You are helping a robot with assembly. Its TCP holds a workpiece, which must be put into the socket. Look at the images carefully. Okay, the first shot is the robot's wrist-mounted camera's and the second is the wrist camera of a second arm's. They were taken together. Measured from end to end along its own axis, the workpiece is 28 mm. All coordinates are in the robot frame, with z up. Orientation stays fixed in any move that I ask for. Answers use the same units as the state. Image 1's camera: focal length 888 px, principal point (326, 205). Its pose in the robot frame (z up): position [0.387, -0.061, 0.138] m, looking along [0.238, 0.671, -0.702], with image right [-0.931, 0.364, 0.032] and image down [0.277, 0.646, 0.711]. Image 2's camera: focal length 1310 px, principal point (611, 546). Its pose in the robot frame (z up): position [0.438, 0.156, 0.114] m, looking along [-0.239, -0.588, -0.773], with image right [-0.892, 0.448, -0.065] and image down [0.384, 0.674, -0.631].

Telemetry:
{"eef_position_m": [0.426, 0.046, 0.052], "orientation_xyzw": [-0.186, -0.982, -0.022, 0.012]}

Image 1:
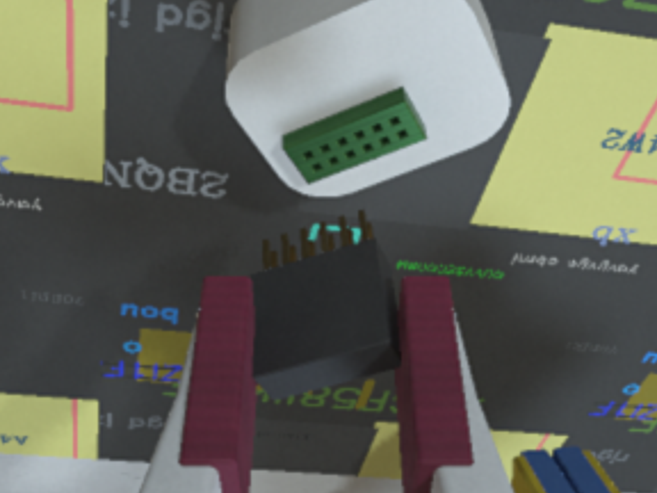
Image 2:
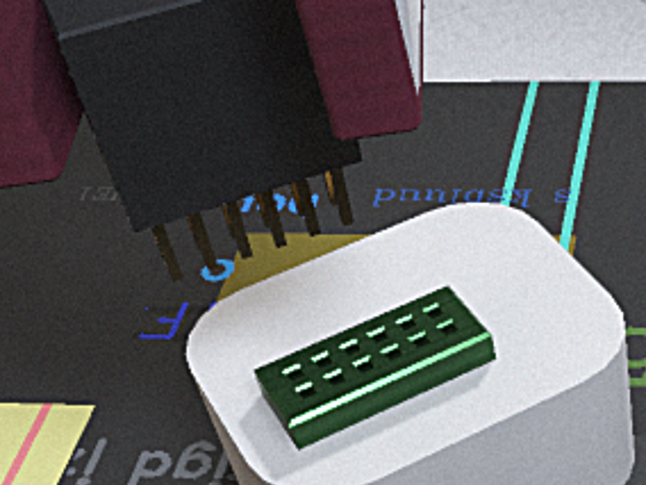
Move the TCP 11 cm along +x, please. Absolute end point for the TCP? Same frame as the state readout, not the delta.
[0.536, 0.046, 0.052]
